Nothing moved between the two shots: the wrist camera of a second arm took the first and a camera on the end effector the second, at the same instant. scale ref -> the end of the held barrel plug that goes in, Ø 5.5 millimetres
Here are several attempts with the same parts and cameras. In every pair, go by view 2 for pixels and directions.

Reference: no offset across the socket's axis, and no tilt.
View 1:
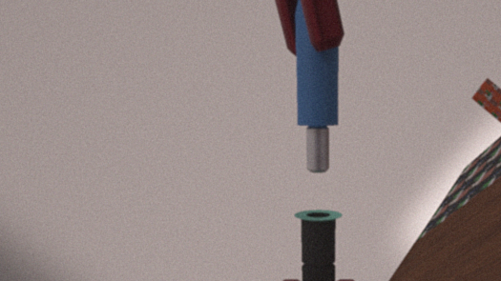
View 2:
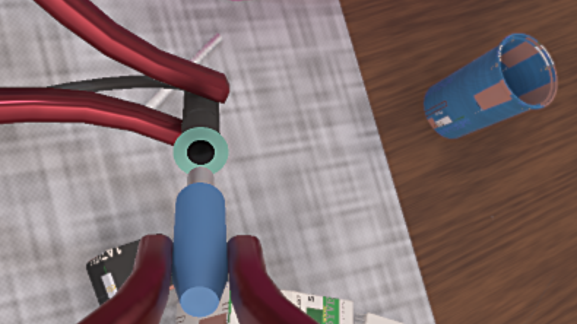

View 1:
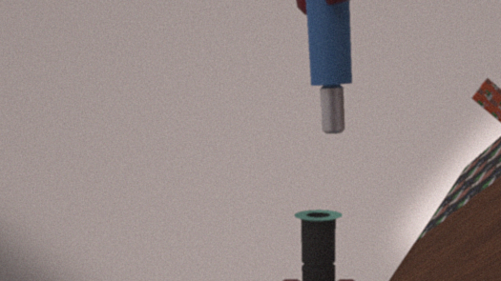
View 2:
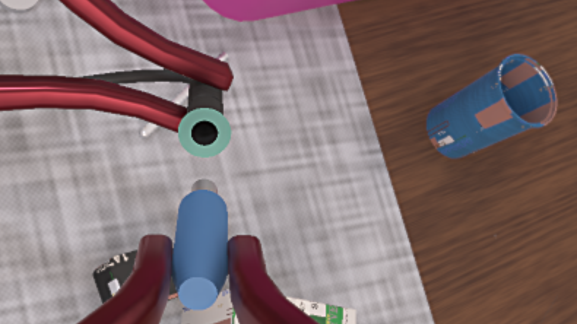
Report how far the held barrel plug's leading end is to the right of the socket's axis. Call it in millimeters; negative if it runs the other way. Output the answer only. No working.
+0.2
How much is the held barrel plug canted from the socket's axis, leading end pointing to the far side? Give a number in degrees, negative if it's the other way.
+3
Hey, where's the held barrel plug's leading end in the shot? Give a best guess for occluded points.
(204, 189)
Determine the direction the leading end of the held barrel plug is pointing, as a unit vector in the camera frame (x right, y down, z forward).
[0.05, -0.46, 0.89]

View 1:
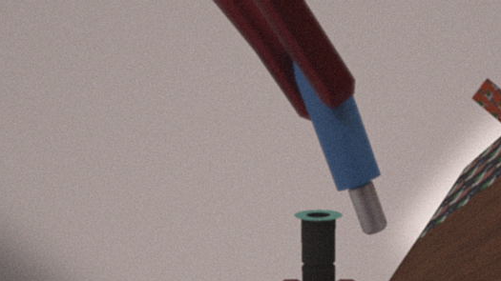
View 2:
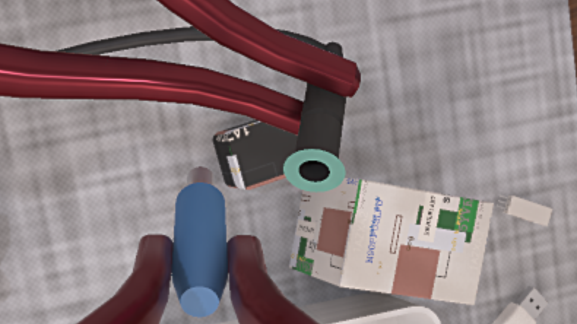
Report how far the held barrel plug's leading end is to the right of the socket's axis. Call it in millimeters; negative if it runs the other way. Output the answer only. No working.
-22.0
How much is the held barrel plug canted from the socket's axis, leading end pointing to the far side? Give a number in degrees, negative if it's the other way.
+19
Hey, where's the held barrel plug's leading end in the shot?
(200, 176)
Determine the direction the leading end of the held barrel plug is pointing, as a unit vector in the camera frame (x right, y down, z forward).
[0.03, -0.55, 0.83]
